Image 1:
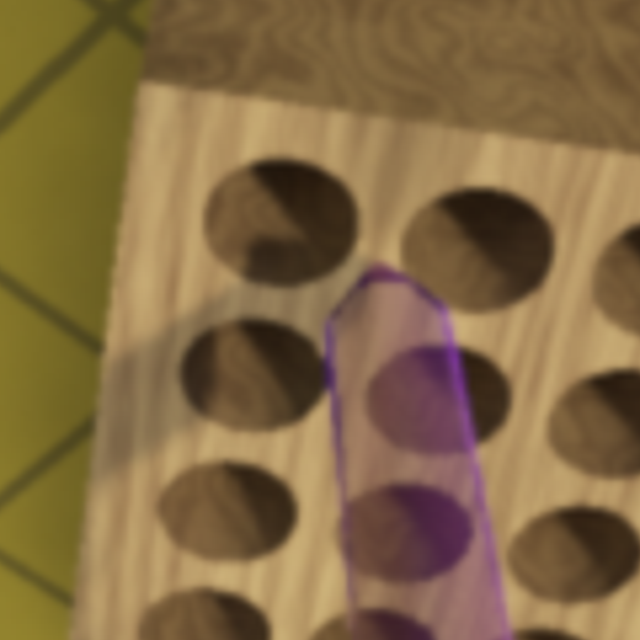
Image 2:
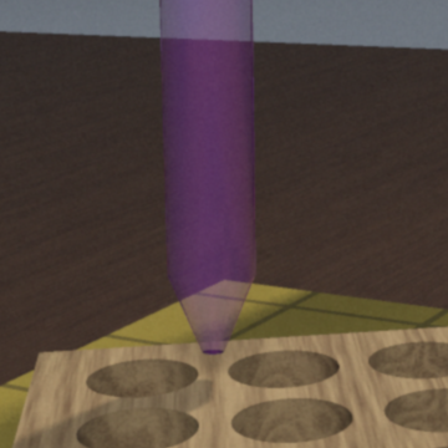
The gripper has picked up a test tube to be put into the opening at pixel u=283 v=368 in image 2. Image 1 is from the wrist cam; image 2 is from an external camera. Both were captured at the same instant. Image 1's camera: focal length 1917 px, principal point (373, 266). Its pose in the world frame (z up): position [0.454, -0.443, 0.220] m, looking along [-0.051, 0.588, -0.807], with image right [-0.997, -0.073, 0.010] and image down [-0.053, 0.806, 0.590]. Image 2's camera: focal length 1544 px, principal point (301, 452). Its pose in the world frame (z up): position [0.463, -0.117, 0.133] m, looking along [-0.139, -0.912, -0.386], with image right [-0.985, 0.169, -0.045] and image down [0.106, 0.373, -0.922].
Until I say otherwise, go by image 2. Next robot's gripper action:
Swing the test tube's tail end 3 deg left and 5 deg towards the camera, pivoting on its tip. Shift the test tube 10.1 mm right and 2.0 mm away from the camera. Then guide it straight in.
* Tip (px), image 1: (379, 274)
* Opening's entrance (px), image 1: (477, 251)
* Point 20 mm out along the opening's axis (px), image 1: (488, 373)
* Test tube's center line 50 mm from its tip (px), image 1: (426, 603)
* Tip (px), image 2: (213, 351)
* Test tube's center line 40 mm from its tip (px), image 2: (207, 65)
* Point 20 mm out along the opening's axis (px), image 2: (276, 234)
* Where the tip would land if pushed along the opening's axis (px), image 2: (214, 377)
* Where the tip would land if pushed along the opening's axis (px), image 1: (379, 252)
